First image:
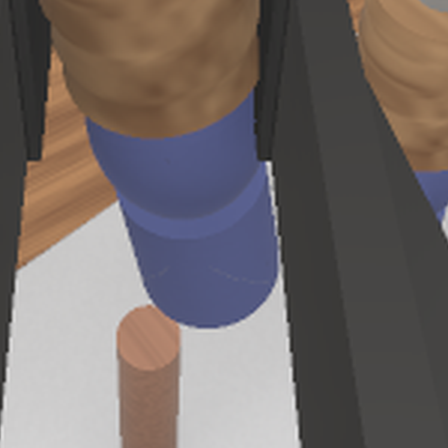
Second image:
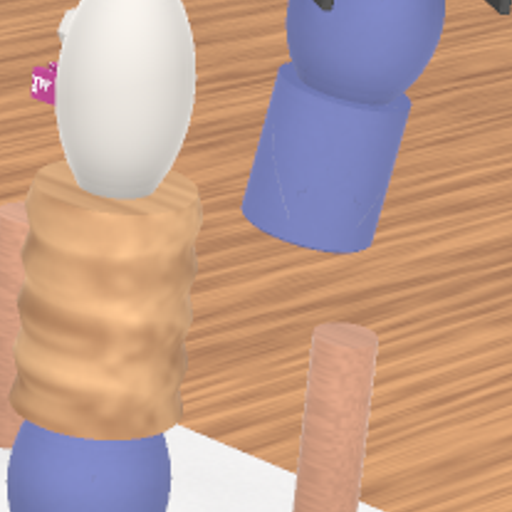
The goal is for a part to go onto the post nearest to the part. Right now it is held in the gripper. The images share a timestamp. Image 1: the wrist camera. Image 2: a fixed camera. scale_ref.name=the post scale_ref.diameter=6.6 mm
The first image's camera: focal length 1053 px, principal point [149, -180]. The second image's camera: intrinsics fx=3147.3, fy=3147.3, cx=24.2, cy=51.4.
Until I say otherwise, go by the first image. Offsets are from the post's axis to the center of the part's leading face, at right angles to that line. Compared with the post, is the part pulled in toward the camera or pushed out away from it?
Pushed out
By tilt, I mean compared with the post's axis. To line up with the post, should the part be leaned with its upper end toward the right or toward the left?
Its upper end should be leaned toward the right.
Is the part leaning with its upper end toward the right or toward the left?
Its upper end is leaning toward the left.
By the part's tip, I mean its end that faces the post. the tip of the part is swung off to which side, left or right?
right
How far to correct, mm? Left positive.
5.8 mm
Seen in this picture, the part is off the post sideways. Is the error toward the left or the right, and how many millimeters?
Toward the right, 5.8 mm
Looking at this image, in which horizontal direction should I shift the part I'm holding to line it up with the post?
To the left.
